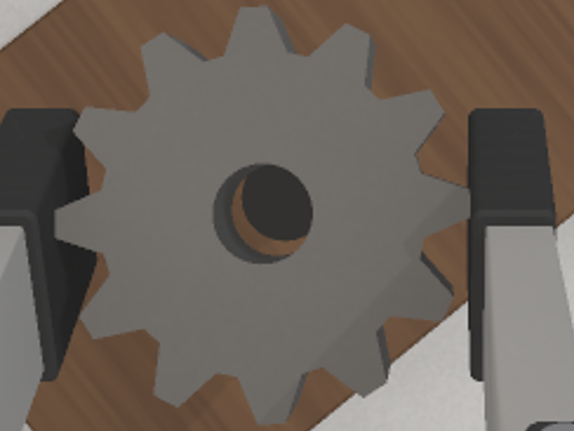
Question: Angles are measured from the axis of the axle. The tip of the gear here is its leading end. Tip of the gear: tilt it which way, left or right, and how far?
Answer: 2.0° to the left
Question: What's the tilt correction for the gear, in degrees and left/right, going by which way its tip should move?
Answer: 2.0° left
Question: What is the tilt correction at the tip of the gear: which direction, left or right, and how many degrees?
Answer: Left, 2.0°
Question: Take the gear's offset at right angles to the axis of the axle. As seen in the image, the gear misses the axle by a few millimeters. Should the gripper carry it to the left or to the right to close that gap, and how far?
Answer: To the right, 0.7 mm
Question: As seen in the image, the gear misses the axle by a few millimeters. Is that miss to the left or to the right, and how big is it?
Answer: To the left, 0.7 mm
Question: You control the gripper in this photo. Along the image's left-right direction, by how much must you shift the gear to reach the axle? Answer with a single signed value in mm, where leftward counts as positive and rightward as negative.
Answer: -0.7 mm
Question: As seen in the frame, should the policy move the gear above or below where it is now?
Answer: Above
